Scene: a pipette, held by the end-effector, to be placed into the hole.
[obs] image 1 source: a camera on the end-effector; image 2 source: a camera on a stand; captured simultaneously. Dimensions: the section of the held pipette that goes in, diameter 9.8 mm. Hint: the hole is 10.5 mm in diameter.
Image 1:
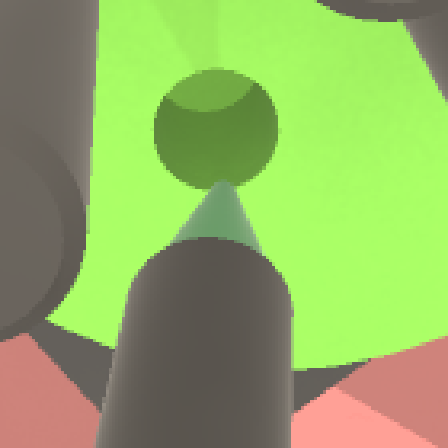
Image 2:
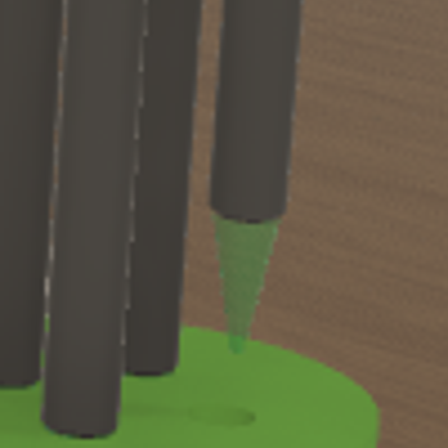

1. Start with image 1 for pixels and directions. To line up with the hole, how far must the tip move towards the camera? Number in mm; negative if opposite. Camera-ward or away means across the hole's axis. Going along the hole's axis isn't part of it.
1.7

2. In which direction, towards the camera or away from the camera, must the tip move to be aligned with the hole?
Towards

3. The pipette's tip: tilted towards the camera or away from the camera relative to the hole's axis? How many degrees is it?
0 deg

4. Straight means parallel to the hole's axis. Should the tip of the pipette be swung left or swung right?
It should be swung left.

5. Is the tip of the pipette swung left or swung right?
It's swung right.

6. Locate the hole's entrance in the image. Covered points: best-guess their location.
(216, 130)

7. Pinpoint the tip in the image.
(223, 192)

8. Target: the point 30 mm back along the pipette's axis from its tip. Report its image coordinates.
(203, 360)

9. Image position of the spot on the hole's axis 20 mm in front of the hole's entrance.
(228, 216)

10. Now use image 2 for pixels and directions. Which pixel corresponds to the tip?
(236, 350)

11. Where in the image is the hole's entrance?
(219, 415)

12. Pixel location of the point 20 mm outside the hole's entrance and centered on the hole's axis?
(229, 287)

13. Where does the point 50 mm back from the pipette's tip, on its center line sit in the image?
(260, 32)

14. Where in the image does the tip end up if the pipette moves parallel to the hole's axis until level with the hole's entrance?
(231, 416)

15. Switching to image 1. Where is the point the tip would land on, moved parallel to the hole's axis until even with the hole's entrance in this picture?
(217, 150)
